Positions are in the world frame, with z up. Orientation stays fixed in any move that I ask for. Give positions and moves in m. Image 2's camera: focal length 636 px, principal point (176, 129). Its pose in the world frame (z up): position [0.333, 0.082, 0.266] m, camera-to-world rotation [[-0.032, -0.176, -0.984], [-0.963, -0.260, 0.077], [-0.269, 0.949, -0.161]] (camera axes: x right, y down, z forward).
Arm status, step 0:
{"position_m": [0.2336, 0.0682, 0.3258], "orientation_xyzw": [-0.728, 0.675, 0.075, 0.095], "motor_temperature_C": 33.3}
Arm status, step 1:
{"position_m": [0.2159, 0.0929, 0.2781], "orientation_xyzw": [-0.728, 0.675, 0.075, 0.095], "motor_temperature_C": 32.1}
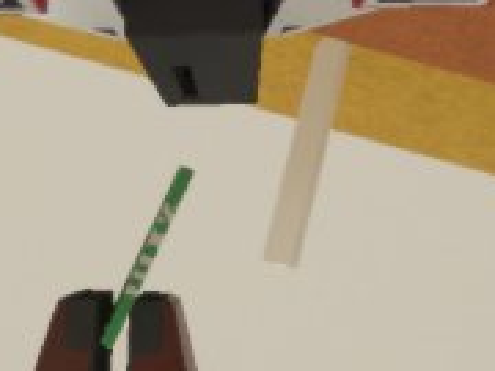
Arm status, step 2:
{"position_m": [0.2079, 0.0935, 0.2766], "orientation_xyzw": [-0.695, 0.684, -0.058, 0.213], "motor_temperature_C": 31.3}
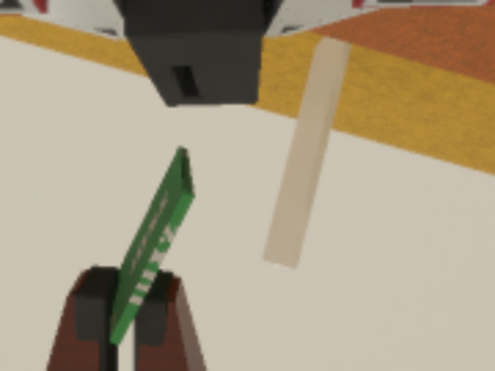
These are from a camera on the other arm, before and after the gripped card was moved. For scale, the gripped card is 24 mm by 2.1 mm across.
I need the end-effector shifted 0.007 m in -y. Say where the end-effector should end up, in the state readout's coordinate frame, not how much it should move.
[0.2079, 0.0865, 0.2766]
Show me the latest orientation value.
[-0.695, 0.684, -0.058, 0.213]
